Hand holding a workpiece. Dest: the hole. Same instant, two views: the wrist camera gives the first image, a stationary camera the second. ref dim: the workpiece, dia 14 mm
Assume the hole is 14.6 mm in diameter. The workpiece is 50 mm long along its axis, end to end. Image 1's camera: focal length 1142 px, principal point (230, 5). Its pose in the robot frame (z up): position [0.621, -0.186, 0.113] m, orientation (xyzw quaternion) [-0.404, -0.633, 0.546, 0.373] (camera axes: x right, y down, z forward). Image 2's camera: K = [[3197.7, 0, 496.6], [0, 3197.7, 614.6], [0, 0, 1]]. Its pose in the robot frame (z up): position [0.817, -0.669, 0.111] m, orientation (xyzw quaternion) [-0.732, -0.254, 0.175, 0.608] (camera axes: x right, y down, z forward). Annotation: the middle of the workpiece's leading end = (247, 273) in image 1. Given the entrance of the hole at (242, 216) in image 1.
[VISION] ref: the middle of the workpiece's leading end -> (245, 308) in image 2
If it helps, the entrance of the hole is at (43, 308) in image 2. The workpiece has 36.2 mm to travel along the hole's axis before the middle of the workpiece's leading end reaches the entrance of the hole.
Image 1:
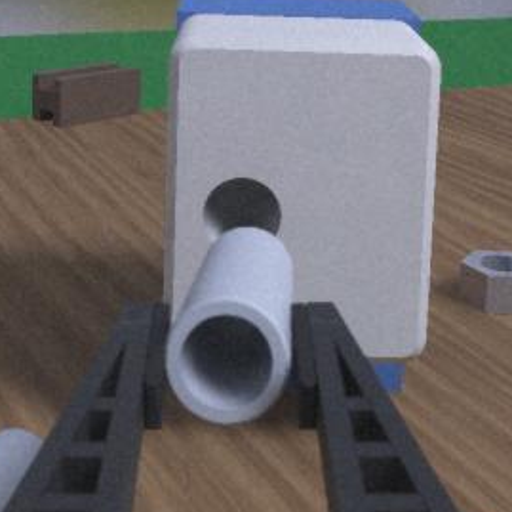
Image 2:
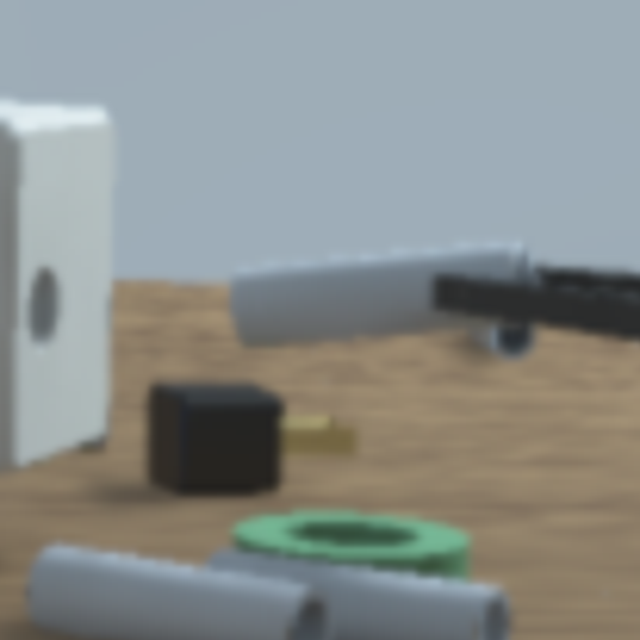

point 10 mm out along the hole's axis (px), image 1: (241, 233)
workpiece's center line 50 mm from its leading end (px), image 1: (226, 361)
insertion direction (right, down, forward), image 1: [0.01, -0.13, 0.99]
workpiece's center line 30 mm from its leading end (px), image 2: (410, 293)
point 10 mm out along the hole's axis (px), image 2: (98, 312)
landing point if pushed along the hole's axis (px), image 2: (45, 293)
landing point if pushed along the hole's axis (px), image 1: (247, 202)
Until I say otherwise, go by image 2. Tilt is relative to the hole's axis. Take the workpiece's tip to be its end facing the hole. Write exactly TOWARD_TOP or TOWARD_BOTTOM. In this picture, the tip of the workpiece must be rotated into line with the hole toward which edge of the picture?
TOWARD_TOP
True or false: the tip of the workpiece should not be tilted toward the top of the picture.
False
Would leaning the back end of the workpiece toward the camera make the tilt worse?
Yes
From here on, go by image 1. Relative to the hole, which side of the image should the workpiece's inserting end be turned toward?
Left
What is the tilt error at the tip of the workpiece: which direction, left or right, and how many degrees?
Right, 3°
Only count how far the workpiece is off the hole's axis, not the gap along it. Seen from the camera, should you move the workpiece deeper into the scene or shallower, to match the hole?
Deeper
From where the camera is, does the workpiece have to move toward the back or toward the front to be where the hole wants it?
back
